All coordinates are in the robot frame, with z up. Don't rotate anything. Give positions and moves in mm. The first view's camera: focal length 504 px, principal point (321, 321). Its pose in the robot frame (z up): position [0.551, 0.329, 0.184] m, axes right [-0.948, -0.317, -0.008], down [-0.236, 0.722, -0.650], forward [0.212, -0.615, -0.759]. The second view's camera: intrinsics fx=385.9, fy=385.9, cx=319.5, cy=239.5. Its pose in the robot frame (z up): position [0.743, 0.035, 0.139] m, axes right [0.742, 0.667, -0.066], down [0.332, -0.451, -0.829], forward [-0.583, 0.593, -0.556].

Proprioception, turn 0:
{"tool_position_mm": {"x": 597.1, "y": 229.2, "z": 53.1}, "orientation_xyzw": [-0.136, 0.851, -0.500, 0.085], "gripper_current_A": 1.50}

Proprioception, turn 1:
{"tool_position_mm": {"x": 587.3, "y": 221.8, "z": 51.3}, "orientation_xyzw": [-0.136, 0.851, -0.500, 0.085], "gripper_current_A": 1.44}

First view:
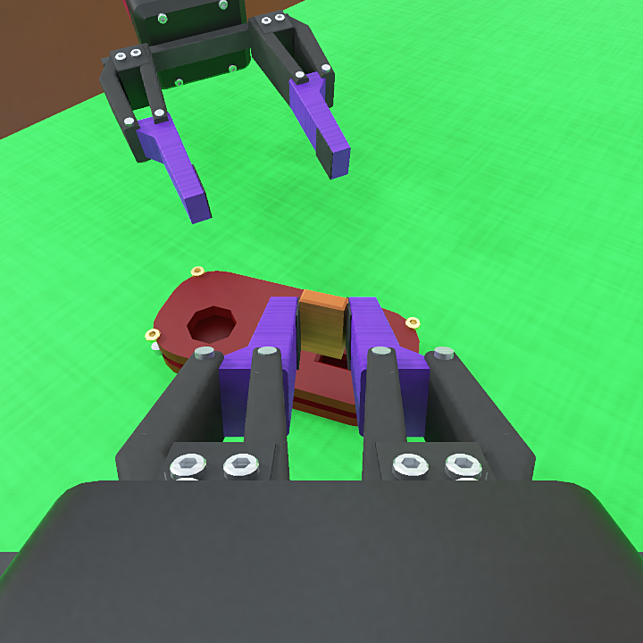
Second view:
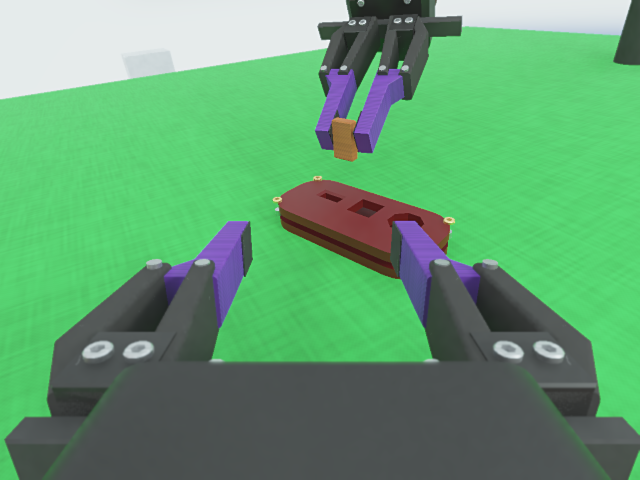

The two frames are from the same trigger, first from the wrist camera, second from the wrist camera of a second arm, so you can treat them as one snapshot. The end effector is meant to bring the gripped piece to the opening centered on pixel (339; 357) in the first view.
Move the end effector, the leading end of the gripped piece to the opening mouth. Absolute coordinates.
{"x": 585.1, "y": 207.4, "z": 28.9}
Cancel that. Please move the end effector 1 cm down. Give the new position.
{"x": 587.3, "y": 221.8, "z": 41.3}
